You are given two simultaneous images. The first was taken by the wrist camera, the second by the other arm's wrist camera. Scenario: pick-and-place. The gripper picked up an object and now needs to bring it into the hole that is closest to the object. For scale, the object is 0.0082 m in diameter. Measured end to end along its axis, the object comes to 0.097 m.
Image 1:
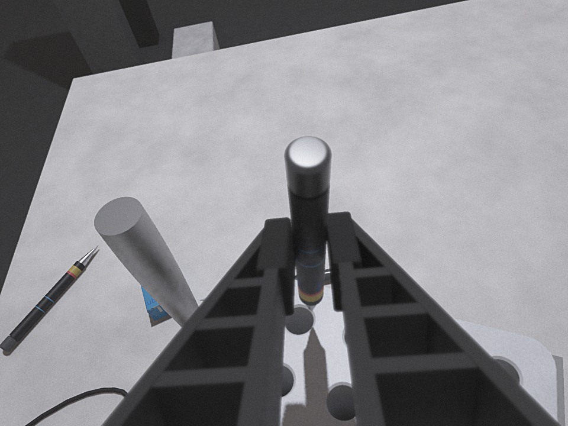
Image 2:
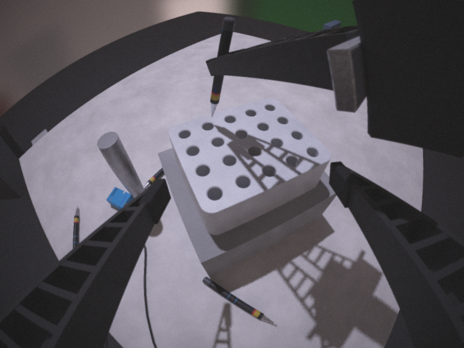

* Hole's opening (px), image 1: (298, 319)
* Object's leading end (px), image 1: (311, 310)
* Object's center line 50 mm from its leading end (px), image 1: (310, 257)
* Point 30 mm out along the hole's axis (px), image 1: (288, 280)
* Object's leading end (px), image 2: (212, 117)
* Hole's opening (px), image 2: (208, 126)
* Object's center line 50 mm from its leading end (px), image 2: (219, 72)
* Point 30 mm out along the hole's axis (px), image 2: (205, 100)
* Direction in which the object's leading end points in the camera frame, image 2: [-0.19, 0.54, 0.82]
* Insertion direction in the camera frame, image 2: [-0.01, 0.61, 0.79]
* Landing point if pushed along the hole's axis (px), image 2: (212, 123)
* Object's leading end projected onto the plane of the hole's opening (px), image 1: (313, 319)
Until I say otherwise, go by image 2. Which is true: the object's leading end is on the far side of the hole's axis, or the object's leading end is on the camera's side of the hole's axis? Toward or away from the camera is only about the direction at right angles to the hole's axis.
Far side
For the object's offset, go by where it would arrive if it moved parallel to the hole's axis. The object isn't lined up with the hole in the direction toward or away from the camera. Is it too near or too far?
Too far
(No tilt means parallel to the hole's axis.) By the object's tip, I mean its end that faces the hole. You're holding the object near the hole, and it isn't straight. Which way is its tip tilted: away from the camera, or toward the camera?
away
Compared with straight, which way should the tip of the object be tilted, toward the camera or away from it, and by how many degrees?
Toward the camera, 5.3°
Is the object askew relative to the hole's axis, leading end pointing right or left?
Left
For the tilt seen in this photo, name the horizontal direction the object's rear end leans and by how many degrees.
Right, 9.6°
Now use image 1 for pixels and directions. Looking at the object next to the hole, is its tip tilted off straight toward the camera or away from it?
Its tip is tilted off away from the camera.
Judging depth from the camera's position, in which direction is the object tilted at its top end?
Toward the camera's position
